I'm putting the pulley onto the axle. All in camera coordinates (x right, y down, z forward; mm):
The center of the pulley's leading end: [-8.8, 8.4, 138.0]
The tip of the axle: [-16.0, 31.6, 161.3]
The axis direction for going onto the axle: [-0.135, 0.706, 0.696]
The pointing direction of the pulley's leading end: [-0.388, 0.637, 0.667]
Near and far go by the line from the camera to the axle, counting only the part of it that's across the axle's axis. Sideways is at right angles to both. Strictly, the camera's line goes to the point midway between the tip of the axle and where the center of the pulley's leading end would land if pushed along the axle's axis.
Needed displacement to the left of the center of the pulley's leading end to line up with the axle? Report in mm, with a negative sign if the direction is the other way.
2.7
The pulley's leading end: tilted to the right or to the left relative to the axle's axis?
left
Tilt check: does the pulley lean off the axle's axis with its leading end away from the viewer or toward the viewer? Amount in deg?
1° away
